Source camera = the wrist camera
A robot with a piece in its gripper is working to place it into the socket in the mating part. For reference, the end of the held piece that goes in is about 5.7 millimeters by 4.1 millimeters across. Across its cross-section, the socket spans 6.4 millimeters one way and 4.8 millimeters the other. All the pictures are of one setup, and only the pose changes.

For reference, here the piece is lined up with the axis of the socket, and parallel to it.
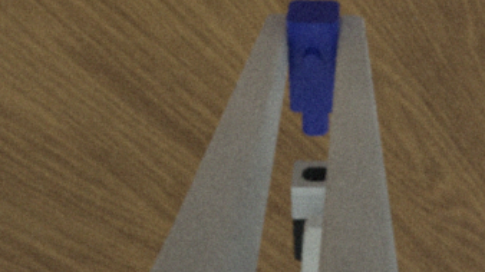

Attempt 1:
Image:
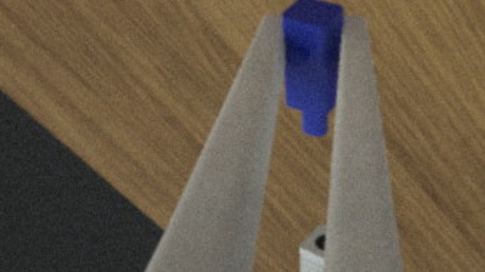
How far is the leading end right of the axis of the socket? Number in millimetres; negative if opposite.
-2.6

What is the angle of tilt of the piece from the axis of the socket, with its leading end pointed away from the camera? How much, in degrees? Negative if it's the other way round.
0

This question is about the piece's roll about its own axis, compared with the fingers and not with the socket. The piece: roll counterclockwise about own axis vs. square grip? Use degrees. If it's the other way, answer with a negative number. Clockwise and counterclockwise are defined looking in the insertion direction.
-24

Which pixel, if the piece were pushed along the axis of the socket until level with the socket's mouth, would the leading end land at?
(317, 238)

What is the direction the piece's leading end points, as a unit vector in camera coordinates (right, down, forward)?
[-0.05, 0.86, 0.51]

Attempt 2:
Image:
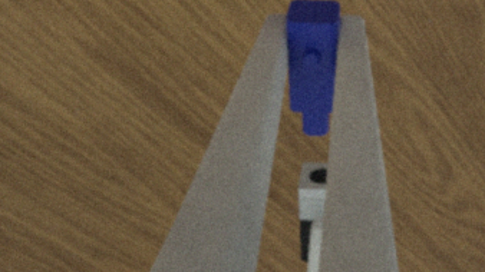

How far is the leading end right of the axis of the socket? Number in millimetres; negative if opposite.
-1.6

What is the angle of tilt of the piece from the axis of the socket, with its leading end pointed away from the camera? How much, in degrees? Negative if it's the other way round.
0

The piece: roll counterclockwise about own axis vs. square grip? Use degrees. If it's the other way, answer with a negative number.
-2

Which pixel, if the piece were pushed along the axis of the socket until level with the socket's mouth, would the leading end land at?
(316, 178)

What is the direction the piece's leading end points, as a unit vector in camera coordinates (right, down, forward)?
[-0.05, 0.86, 0.51]

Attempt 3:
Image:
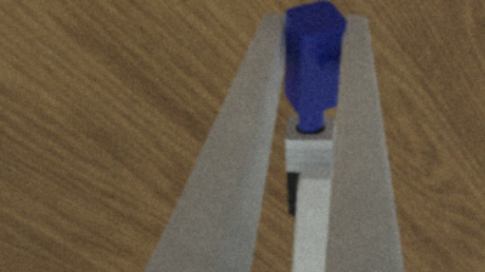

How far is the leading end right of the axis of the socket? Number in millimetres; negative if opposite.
+0.1

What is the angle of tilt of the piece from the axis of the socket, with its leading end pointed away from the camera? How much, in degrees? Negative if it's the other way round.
+7

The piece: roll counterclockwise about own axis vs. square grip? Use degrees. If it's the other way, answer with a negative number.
+29

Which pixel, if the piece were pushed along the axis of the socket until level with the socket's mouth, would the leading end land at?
(311, 138)

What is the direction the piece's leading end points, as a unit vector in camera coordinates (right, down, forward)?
[-0.12, 0.79, 0.60]

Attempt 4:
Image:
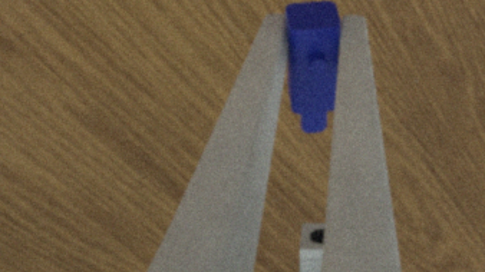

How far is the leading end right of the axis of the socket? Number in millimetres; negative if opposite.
-2.0

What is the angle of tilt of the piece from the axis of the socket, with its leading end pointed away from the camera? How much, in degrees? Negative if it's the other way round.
+9

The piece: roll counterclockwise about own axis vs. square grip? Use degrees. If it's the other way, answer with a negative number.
+12

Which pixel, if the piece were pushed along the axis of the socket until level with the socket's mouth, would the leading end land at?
(315, 229)

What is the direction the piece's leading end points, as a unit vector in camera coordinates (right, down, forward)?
[-0.07, 0.81, 0.58]

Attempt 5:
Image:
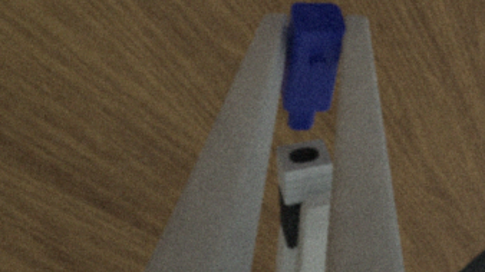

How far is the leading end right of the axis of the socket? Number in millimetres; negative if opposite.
-0.6

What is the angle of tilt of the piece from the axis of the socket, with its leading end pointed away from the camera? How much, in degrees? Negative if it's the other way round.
+8

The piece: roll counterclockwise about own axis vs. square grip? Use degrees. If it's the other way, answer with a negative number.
+12

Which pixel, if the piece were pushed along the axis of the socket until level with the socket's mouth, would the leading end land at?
(300, 145)

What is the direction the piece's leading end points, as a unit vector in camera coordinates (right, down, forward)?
[-0.21, 0.78, 0.59]

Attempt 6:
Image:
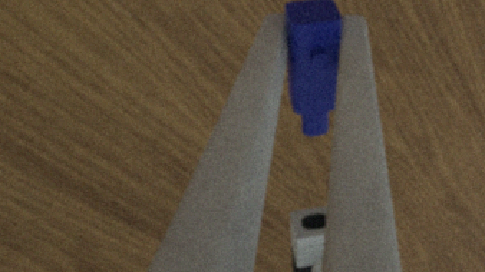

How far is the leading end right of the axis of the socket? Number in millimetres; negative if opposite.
+0.4

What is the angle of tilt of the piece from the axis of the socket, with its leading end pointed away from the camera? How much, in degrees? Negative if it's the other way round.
0

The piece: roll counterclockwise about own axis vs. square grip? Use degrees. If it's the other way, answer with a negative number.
+14

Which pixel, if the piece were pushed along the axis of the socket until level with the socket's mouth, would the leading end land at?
(317, 221)

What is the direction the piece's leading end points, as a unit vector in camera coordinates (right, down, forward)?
[-0.05, 0.86, 0.51]

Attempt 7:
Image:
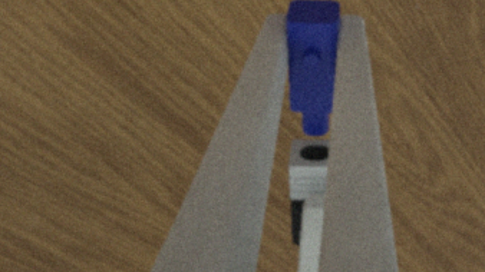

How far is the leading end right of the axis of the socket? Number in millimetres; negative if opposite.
+0.1

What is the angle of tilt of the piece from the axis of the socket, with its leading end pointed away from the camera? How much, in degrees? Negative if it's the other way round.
0

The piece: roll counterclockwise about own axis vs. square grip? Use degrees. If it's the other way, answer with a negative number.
-1

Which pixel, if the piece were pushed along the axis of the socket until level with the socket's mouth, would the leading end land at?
(316, 141)

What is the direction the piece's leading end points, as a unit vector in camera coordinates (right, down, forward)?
[-0.05, 0.86, 0.51]
